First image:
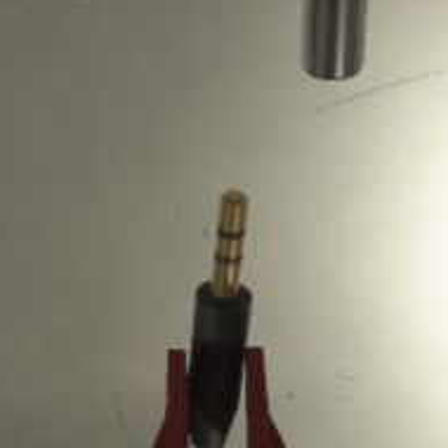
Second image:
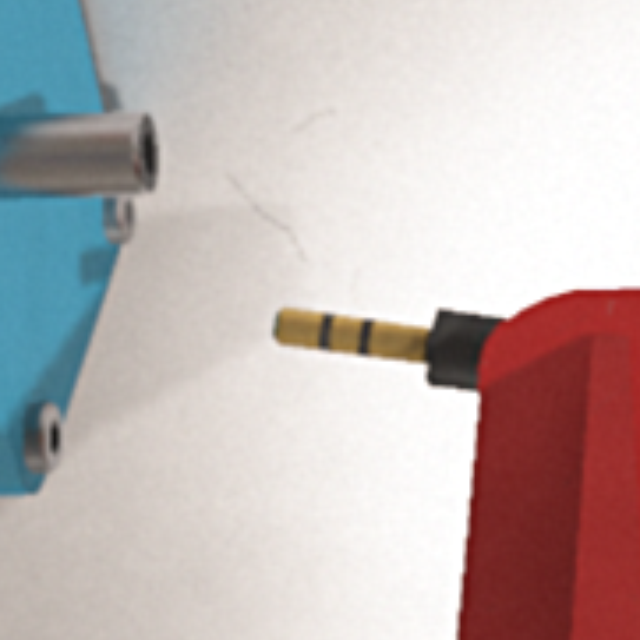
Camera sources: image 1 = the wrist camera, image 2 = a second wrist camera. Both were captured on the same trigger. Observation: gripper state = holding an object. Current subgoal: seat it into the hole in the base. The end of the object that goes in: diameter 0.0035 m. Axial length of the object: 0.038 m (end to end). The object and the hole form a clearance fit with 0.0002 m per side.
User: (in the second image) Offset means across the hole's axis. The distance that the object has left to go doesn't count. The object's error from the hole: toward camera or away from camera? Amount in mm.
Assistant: Toward camera, 1.4 mm.
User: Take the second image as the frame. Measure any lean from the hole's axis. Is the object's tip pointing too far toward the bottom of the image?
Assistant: No
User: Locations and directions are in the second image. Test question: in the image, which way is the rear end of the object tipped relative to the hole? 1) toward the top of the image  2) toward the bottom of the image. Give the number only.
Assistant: 2
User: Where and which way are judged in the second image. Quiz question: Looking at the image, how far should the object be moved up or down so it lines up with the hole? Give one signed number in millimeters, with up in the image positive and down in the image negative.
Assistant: +15.4 mm
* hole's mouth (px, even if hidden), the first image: (332, 65)
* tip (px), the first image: (235, 194)
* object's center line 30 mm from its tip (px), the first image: (213, 396)
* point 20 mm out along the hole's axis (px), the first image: (325, 206)
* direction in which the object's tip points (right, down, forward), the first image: [0.09, -0.78, -0.62]
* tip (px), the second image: (276, 325)
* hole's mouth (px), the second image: (148, 153)
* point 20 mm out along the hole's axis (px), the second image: (373, 148)
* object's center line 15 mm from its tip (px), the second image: (444, 348)
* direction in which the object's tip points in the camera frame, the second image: [-0.99, -0.14, 0.03]
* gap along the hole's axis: 11.1 mm
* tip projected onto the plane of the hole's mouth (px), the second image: (150, 328)
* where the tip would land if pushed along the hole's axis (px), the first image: (233, 111)
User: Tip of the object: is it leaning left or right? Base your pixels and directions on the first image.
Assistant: Right.
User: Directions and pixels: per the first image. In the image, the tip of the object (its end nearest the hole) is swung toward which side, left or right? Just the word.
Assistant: right
